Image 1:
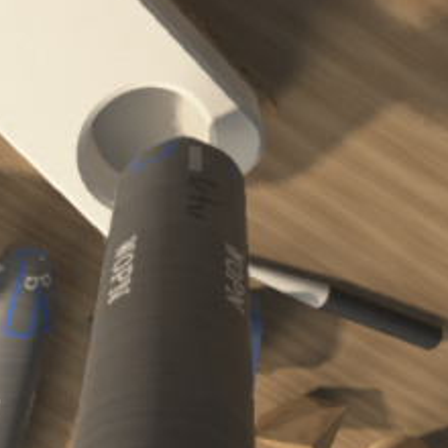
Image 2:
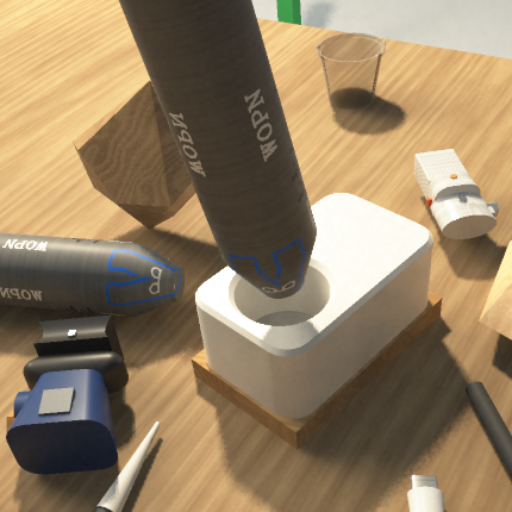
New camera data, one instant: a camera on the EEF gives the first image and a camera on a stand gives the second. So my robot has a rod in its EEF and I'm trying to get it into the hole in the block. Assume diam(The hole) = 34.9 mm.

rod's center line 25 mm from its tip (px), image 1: (177, 210)
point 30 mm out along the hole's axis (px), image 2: (275, 220)
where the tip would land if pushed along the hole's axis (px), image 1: (181, 148)
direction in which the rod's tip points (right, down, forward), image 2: [0.27, 0.72, 0.64]
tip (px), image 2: (283, 283)
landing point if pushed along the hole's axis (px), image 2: (285, 306)
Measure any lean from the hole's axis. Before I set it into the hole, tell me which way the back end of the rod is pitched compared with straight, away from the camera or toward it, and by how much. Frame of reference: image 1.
Away from the camera by 11°
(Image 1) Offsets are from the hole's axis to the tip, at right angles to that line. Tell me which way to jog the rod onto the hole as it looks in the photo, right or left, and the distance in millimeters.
Left, 10.0 millimeters
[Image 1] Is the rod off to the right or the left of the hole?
It's off to the right.
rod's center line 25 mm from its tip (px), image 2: (263, 226)
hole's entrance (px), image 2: (281, 288)
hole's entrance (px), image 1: (144, 152)
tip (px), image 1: (181, 160)
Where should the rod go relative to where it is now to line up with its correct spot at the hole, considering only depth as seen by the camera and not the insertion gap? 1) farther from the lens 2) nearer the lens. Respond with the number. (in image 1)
1
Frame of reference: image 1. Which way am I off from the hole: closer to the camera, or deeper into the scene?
Closer to the camera.
